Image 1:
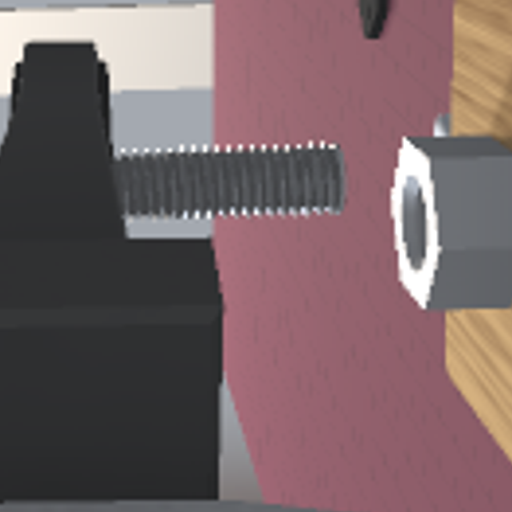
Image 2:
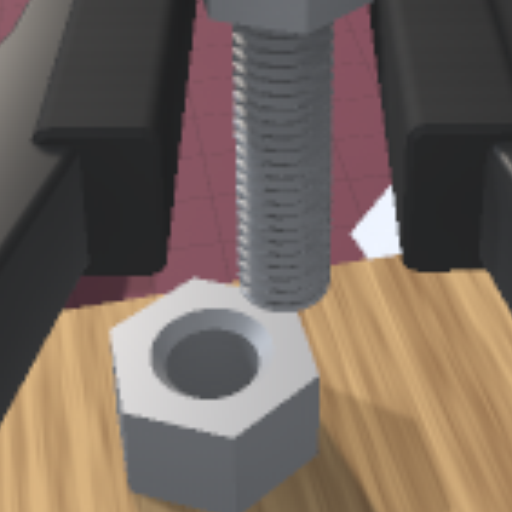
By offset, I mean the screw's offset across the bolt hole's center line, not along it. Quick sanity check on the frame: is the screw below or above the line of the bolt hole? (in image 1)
Above
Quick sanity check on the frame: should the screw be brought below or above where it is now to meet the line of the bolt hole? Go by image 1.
Below
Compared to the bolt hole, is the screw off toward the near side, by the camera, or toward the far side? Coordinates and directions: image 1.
Toward the near side, 5 mm.
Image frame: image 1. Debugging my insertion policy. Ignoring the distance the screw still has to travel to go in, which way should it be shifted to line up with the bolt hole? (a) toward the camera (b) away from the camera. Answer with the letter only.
b
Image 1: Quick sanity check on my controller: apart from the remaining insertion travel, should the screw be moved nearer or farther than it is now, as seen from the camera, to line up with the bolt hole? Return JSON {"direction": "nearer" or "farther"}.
{"direction": "farther"}
